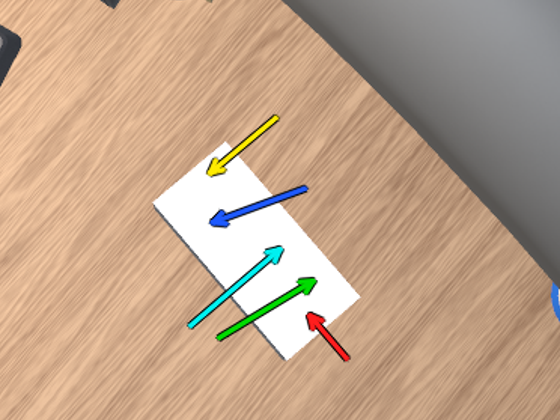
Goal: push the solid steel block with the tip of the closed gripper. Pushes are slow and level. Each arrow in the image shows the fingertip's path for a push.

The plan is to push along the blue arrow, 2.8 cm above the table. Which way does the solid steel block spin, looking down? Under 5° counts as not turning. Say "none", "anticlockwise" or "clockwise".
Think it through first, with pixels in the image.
The push goes from (305, 188) to (212, 222).
In the image, it goes mostly left.
The center of mass is at (254, 252).
The push's line passes above the center of mass.
Pushing left, above the center of mass, turns it counterclockwise.
Answer: anticlockwise
